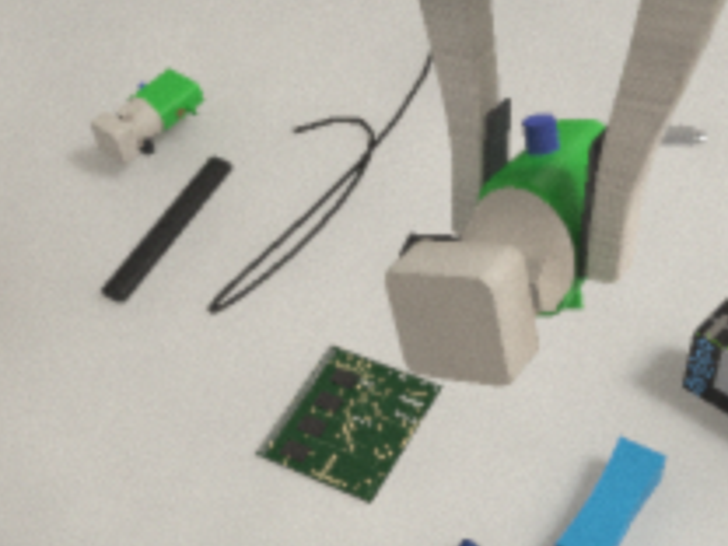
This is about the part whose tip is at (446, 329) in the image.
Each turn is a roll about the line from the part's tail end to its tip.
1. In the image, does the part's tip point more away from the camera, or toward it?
Toward

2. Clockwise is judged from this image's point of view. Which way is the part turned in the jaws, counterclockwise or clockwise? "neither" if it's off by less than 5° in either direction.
Counterclockwise

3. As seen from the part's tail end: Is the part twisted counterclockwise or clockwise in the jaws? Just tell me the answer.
Clockwise
